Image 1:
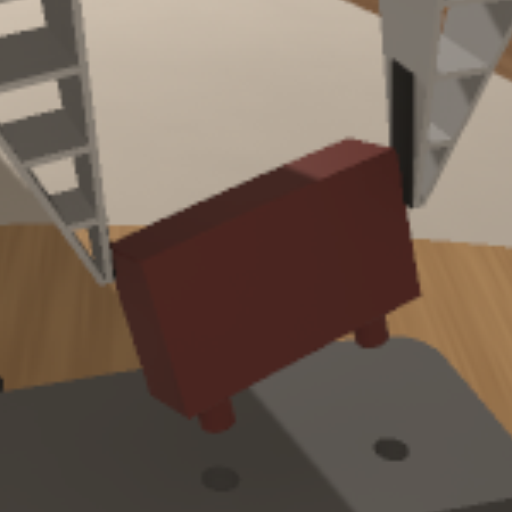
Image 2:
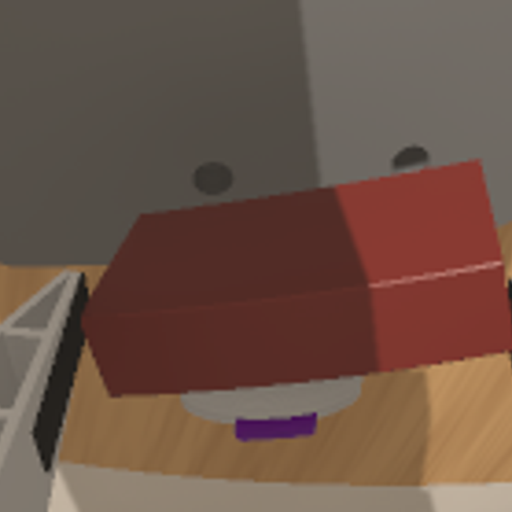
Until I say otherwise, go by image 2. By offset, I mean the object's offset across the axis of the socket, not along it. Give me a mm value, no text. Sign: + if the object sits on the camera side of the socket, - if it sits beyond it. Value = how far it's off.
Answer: 6.8

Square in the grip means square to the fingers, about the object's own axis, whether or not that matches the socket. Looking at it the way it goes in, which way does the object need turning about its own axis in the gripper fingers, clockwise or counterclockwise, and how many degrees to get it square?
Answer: 14° clockwise

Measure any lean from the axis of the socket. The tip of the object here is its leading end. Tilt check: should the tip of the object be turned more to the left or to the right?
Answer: left

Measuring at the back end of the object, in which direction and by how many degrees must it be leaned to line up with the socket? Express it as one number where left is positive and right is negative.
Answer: -12°

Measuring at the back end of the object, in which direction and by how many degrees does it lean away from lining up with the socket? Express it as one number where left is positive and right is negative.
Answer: +12°

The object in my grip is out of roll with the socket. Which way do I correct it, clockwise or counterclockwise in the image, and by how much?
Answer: Clockwise, by 13°.

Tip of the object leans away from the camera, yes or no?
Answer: Yes

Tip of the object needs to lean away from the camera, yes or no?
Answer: No

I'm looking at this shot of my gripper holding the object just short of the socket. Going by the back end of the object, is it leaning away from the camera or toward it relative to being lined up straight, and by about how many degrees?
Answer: Toward the camera, 15°
